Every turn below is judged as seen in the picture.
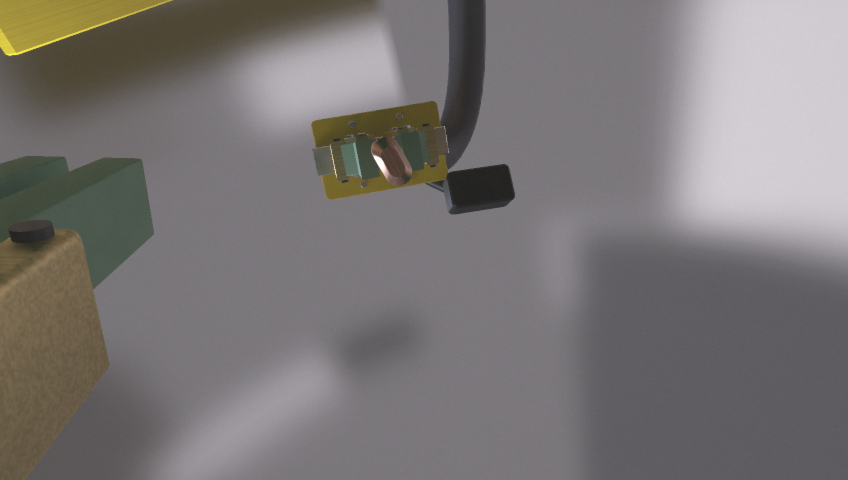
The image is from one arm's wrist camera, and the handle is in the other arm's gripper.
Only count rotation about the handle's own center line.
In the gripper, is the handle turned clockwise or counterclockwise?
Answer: counterclockwise
